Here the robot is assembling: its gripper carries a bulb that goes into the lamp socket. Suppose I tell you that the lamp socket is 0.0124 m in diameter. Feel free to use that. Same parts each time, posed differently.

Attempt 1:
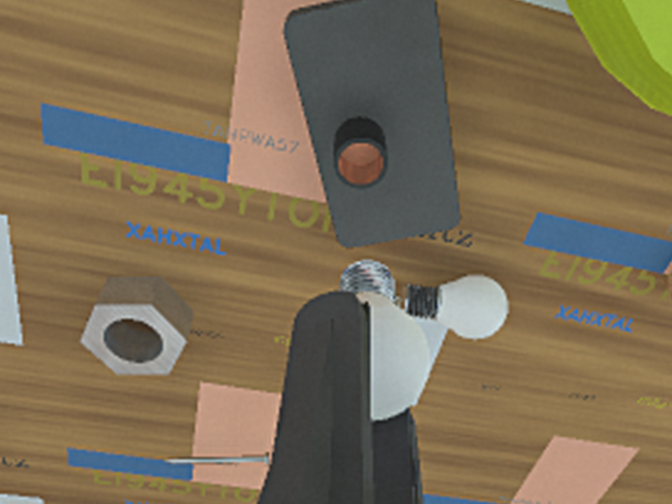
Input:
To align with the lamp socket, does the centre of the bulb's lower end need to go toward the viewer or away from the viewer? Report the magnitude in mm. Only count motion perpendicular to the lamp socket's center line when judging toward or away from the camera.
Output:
0.0 mm
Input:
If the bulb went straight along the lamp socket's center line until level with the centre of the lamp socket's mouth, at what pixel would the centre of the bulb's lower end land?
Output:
(361, 164)

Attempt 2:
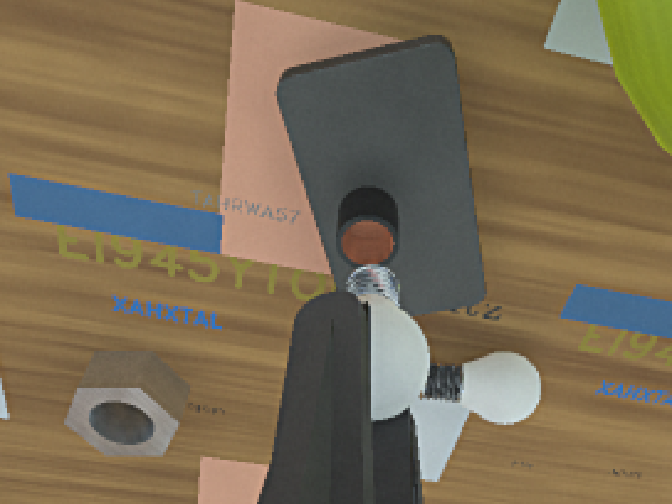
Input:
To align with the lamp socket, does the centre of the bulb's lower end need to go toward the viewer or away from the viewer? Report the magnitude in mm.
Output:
0.8 mm away
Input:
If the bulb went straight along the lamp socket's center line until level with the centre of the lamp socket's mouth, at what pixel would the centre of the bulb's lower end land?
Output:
(373, 241)

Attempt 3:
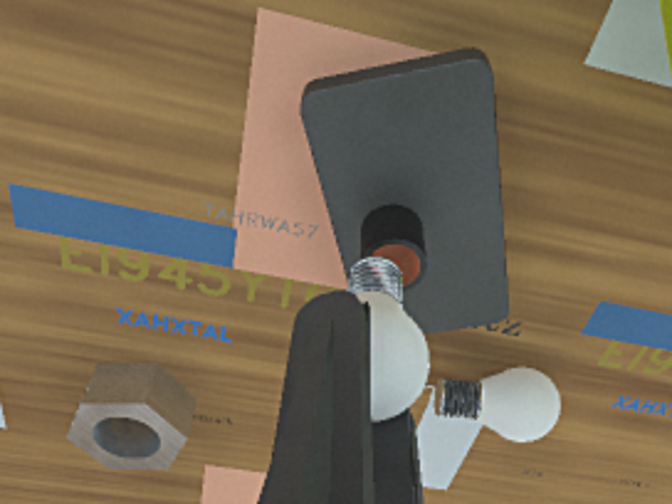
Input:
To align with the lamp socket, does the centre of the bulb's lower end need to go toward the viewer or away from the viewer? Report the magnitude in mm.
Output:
3.6 mm away
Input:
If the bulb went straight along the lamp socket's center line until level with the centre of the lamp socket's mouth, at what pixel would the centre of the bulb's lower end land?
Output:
(375, 254)

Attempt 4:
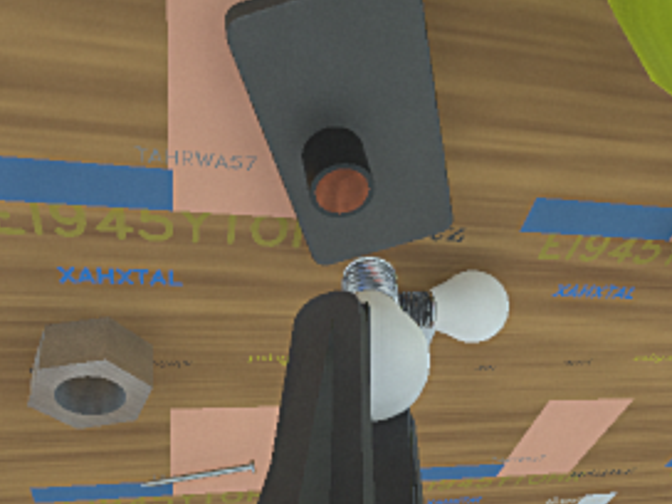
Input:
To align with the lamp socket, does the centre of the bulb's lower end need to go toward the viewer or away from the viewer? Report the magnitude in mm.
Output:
5.7 mm toward
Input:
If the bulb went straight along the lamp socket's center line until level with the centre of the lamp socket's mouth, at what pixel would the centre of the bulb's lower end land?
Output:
(352, 209)

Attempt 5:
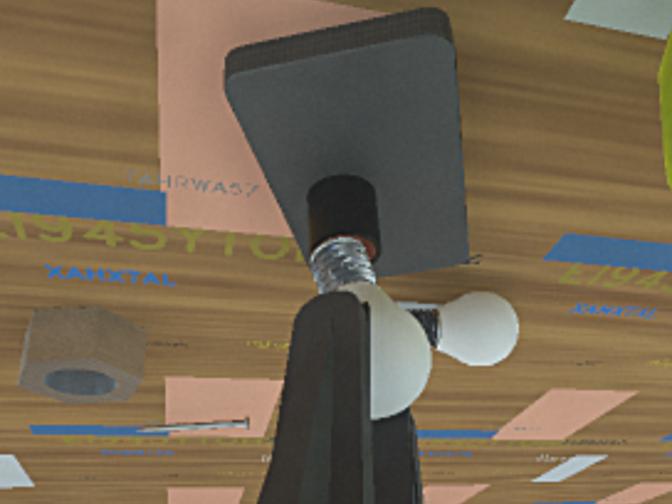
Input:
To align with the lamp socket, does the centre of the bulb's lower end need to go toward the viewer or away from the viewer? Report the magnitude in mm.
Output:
1.4 mm away
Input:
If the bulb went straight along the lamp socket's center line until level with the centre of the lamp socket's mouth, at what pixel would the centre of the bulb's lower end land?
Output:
(336, 249)
